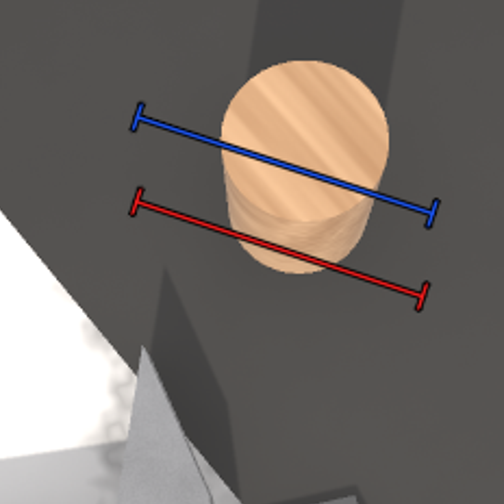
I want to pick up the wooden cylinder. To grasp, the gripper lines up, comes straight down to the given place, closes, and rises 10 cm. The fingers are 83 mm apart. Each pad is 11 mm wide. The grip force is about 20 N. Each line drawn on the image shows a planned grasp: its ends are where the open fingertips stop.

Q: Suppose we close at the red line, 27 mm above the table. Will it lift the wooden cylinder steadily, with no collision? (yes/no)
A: no
